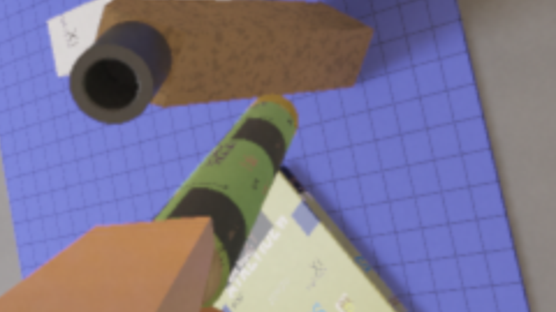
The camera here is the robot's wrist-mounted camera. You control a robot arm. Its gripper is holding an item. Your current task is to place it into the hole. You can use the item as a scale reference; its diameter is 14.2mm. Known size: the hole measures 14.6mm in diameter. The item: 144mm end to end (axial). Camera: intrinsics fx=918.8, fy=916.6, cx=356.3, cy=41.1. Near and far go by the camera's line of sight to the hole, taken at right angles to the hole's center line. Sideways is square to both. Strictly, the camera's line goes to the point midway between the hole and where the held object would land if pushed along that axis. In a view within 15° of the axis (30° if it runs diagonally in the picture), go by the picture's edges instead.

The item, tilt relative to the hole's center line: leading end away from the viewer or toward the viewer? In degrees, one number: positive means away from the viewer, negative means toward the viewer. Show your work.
If it were straight, the item would be seen about 21° from end-on
It's seen about 12° from end-on
Its back end leans 21 - 12 = 9° toward the viewer, so its leading end points away from the viewer
So: 9
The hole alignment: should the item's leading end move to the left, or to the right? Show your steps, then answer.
Leading end at (273, 119), hole at (110, 85)
Gap along the axis ≈ 3.6 mm
Pushed straight in, it lands at (274, 115)
Its miss has a component of 158.4 px to the right
Scale that way ≈ 3.74 px/mm
Offset = 158.4 / 3.74 = 42.4 mm
So: left
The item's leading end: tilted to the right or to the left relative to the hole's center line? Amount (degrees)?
6° right
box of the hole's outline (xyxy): [83, 59, 137, 110]
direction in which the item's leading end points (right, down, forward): [0.02, -0.09, 1.00]
